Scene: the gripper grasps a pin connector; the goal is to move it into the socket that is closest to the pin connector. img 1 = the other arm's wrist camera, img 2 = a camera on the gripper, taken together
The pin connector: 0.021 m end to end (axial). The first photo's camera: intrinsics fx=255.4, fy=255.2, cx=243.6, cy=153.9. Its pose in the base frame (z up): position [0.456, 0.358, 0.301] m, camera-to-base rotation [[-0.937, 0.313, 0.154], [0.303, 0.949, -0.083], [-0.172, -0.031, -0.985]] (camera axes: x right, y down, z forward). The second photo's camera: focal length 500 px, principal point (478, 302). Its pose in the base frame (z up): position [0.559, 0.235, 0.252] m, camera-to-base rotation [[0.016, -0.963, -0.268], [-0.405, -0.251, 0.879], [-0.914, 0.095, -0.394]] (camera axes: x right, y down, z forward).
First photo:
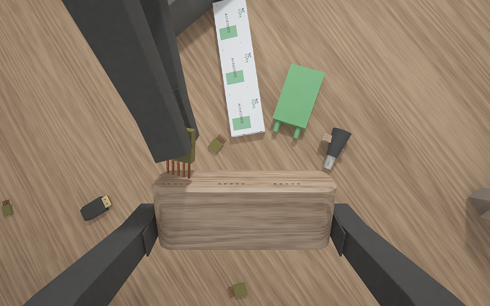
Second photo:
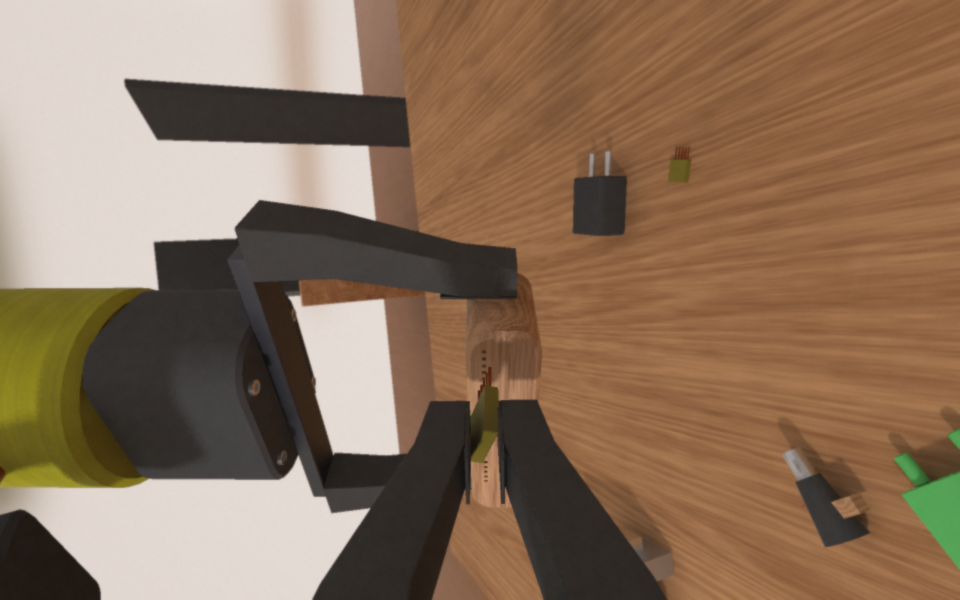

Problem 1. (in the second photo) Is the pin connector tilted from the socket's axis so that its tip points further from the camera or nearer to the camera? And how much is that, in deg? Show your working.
If it were straight, the pin connector would be seen about 45° from end-on
It's seen about 50° from end-on
Its back end leans 50 - 45 = 5° further from the camera, so its tip points nearer to the camera
=> 5° nearer
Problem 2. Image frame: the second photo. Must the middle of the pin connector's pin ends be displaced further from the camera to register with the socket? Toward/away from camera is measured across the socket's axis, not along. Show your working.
The second photo: tip at (484, 379), socket at (484, 366)
The first photo: tip at (178, 175), socket at (175, 183)
Let g be the gap along the axis, d the offset away from the second photo's camera, and s the offset to the right in the second photo
s ≈ -0.1 mm
In the second photo it looks 3.7 mm out along the axis: 0.68 g + 0.73 d = 3.7
In the first photo it looks 3.2 mm out along the axis: 0.9 g - 0.12 d + 0.42 s = 3.2
Solving: g = 3.8 mm, d = 1.5 mm
=> No
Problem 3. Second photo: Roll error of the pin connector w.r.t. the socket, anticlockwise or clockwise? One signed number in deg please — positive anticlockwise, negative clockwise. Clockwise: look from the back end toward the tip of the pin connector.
-17
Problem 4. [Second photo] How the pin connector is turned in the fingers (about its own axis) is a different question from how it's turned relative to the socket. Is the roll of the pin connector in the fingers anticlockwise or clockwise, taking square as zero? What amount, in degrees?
17° clockwise
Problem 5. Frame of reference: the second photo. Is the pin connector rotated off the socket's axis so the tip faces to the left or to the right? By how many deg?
1° right
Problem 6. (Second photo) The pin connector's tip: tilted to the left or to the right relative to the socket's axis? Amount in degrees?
1° right
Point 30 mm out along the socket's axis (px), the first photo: (168, 115)
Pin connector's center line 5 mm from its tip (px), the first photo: (178, 165)
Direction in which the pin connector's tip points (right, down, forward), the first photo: [-0.09, 0.93, 0.37]
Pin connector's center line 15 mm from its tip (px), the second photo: (483, 425)
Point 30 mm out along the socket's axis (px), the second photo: (486, 456)
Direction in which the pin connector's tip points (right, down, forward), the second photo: [0.02, -0.65, 0.76]
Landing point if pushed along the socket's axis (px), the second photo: (483, 370)
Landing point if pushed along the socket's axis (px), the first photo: (179, 183)
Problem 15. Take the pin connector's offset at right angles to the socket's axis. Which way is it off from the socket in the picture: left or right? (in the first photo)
Right
